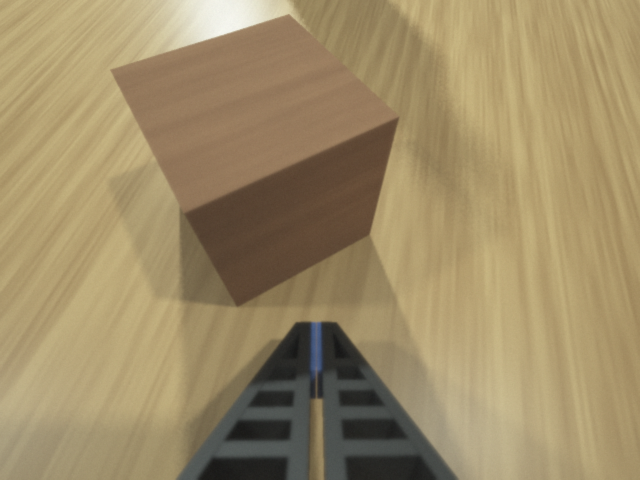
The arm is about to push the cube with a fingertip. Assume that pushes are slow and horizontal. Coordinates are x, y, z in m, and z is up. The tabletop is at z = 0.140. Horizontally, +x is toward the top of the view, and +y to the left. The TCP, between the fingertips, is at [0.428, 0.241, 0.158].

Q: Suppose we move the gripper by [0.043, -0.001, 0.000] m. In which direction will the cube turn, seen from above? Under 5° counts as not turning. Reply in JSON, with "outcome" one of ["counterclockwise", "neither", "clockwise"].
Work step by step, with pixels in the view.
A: The push goes from [316, 334] to [319, 208].
In the view, it goes mostly up.
The center of mass is at [262, 166]. Projected to the push's height, it's at [266, 186].
The push's line passes right of the center of mass.
Pushing up, right of the center of mass, turns it counterclockwise.
Answer: {"outcome": "counterclockwise"}

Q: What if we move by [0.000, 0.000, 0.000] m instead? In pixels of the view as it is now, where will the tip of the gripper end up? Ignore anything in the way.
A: [316, 334]

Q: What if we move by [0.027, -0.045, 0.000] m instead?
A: [459, 249]

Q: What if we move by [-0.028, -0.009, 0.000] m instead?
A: [355, 450]

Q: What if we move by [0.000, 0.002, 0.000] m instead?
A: [310, 334]

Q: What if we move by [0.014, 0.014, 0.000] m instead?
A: [270, 287]

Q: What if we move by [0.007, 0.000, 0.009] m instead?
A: [316, 298]
